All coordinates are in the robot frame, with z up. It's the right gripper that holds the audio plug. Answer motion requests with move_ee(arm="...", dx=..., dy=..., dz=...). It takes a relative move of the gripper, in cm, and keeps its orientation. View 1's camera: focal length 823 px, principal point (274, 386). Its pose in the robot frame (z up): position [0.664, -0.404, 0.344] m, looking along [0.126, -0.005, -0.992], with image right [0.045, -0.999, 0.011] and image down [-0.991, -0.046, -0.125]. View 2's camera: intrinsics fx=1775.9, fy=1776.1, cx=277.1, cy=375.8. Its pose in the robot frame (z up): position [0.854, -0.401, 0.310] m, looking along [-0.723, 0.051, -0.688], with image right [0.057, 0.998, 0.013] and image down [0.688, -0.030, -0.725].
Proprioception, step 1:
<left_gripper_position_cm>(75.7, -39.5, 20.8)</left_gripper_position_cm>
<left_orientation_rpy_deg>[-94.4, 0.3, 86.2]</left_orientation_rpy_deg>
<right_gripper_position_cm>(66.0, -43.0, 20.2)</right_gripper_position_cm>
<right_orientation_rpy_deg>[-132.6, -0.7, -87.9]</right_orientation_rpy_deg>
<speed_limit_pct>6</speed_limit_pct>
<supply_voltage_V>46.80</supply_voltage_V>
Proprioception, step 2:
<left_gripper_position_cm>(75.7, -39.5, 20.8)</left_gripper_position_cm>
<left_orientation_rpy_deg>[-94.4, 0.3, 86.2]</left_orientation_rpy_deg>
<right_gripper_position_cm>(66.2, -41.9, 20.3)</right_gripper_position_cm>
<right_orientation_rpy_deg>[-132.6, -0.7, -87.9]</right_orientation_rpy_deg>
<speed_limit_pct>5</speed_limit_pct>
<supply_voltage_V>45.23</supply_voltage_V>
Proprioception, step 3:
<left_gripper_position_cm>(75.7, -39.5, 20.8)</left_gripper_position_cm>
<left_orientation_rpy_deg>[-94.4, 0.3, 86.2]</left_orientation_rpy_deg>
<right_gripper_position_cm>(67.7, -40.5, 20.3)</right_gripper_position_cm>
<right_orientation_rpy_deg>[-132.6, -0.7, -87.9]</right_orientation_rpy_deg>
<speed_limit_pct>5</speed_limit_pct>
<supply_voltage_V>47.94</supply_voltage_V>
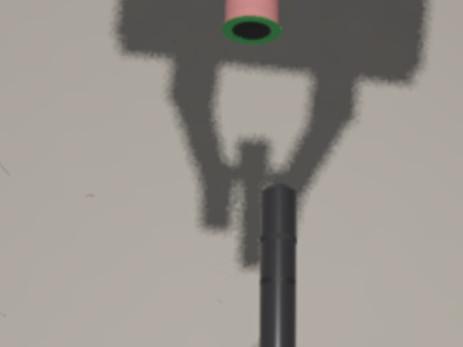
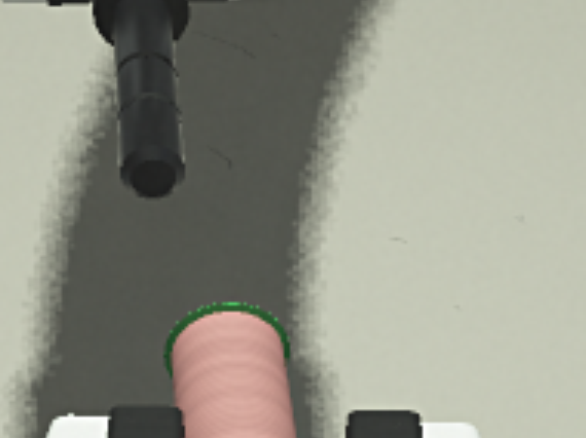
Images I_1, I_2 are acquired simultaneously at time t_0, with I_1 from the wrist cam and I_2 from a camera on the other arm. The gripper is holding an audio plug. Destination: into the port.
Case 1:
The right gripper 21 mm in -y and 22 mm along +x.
move_ee(arm="right", dx=2.2, dy=-2.1, dz=0.0)
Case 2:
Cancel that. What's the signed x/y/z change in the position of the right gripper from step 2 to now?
(1.5, 1.4, 0.0)
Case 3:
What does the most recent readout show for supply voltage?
47.94 V
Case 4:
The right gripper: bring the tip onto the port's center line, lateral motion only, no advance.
move_ee(arm="right", dx=0.0, dy=0.5, dz=0.0)
